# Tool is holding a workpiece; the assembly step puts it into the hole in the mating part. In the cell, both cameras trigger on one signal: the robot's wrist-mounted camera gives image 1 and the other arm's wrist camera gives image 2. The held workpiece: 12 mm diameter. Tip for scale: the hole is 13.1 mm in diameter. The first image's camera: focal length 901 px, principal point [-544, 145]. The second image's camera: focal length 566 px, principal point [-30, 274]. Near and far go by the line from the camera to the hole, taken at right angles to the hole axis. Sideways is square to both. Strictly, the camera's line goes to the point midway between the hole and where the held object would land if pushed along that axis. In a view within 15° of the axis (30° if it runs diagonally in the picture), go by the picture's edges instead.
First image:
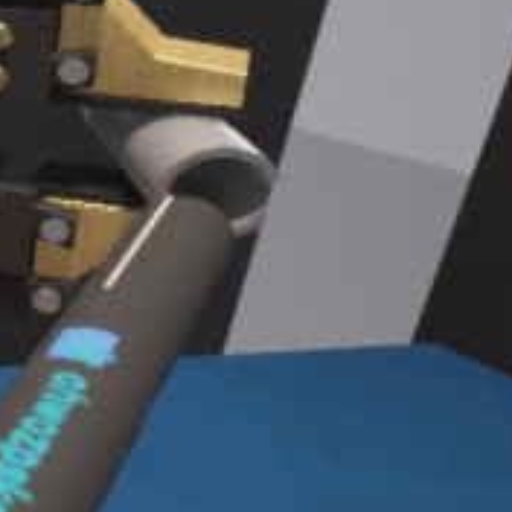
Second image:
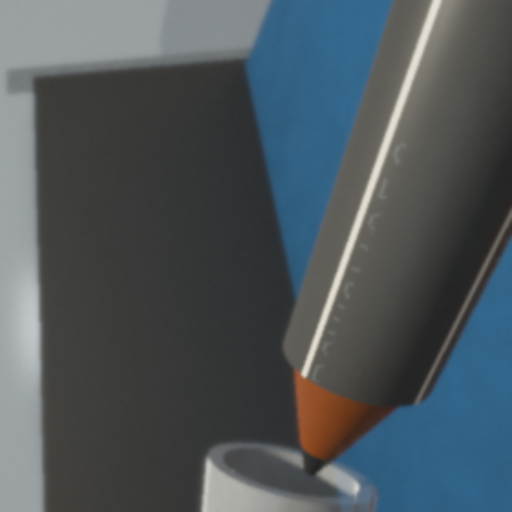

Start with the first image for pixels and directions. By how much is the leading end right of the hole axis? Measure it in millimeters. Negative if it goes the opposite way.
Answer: -2
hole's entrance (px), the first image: [218, 194]
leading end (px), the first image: [202, 203]
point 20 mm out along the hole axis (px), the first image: [275, 254]
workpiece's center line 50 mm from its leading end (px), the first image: [123, 329]
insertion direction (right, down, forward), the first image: [0.33, -0.37, 0.87]
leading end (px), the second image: [309, 471]
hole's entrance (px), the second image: [287, 470]
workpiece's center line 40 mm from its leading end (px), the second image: [468, 82]
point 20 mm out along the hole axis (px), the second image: [304, 290]
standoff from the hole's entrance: 1 mm
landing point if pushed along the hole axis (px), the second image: [309, 479]
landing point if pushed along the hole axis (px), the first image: [200, 200]

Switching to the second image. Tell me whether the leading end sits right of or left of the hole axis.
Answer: right

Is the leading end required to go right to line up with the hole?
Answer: no
